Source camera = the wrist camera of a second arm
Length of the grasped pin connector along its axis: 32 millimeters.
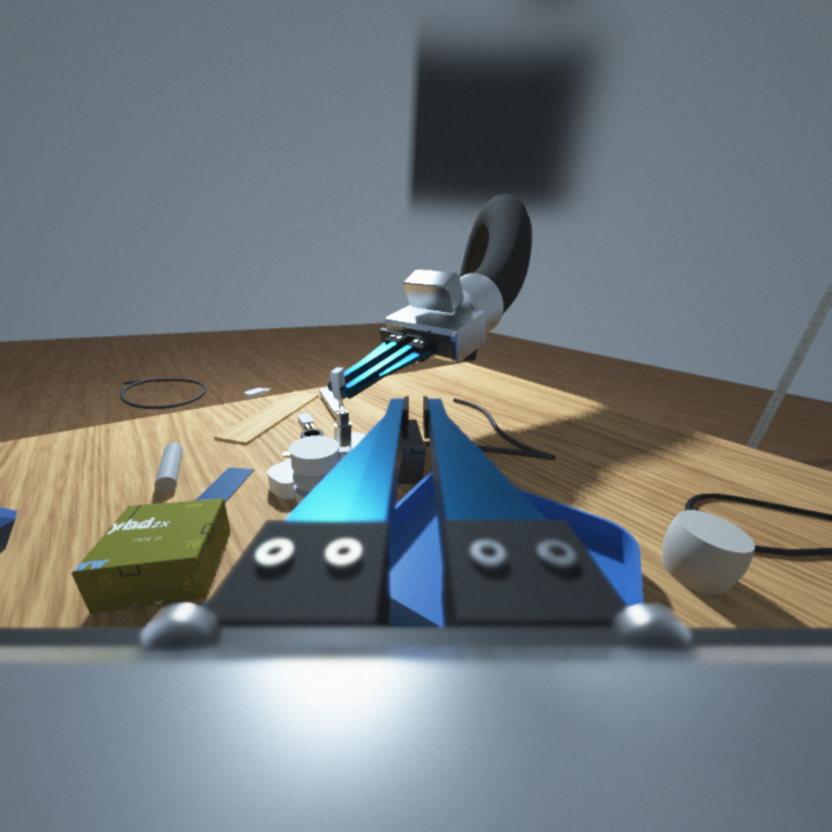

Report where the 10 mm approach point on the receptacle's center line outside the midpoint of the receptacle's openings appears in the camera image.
(342, 400)
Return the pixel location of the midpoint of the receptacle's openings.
(342, 412)
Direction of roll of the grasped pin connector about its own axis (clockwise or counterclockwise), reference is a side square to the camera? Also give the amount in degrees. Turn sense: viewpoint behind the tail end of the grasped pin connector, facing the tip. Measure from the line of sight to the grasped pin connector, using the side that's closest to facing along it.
Unclear from this view: somewhere between 37 degrees clockwise and 28 degrees counterclockwise. I'd look again from closer, or from another side.
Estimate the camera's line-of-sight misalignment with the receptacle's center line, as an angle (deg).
67
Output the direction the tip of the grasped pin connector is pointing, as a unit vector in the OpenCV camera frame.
[-0.01, 0.88, 0.47]
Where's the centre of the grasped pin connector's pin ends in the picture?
(341, 407)
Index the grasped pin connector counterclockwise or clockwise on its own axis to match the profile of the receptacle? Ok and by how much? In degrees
Can't tell exactly from this view: probably between 69 degrees clockwise and 4 degrees clockwise. I'd look again from closer, or from another side.
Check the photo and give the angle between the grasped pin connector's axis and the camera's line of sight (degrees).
64
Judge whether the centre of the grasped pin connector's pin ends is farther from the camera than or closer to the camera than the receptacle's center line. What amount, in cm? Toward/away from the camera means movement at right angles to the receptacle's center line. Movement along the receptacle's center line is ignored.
Can't tell exactly from this view: somewhere between 0.60 cm closer and 0.40 cm farther. I'd look again from closer, or from another side.
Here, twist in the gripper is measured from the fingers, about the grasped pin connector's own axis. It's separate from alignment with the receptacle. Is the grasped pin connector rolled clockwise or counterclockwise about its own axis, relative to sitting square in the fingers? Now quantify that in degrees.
Unclear from this view: somewhere between 20 degrees clockwise and 45 degrees counterclockwise. A closer look or another angle would help.
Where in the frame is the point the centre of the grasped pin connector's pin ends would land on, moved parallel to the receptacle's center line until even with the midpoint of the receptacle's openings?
(341, 411)
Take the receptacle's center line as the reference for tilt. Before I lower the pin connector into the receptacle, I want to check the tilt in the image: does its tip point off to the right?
Yes
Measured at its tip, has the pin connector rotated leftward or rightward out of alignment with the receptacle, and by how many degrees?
Rightward, 4°
